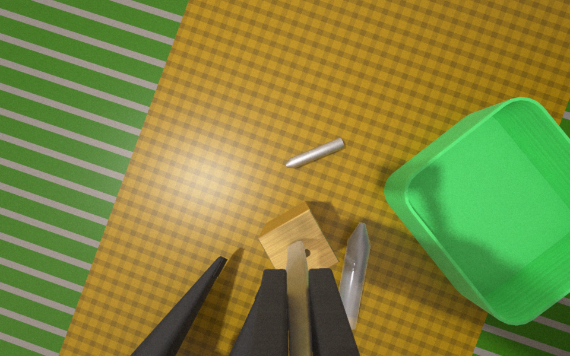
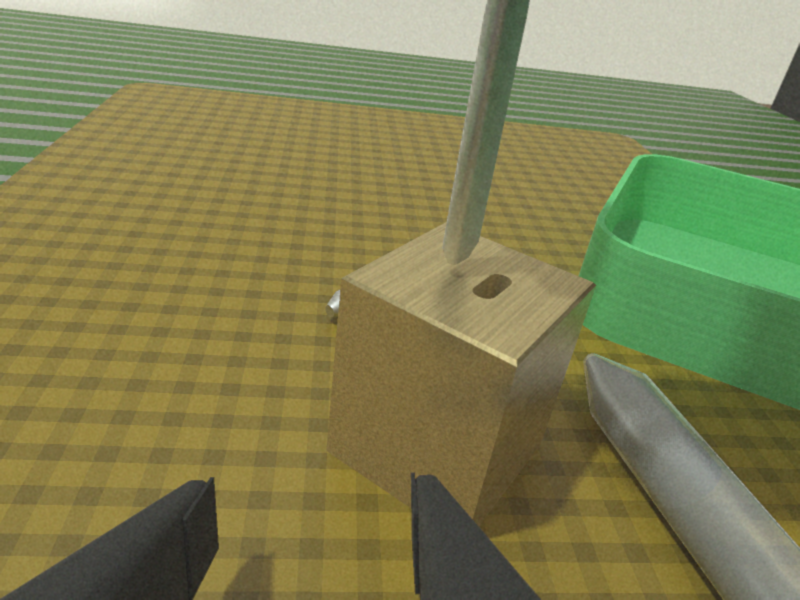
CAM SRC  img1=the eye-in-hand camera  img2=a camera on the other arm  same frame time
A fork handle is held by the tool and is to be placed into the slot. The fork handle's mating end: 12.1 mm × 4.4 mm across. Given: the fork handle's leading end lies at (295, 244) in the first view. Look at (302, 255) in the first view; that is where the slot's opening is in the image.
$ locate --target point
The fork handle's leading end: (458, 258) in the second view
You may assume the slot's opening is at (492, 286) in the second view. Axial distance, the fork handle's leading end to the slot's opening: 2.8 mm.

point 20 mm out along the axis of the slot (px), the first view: (303, 266)
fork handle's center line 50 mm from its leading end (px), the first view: (297, 276)
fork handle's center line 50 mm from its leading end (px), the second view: (502, 31)
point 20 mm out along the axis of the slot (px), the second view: (512, 206)
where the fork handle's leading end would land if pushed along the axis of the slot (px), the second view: (455, 269)
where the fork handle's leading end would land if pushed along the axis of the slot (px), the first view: (295, 243)
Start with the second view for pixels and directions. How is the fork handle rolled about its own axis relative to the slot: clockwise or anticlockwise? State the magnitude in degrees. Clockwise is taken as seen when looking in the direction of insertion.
clockwise, 3°
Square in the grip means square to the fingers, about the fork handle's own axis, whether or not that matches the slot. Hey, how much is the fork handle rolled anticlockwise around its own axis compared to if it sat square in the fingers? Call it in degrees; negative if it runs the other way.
26
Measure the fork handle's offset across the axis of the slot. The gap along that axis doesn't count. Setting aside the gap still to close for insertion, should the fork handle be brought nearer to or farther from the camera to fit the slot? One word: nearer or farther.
nearer
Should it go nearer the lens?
Yes
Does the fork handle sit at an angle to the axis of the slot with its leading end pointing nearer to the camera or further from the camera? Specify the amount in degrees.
0°
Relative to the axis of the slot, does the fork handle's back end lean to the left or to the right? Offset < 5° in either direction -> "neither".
neither
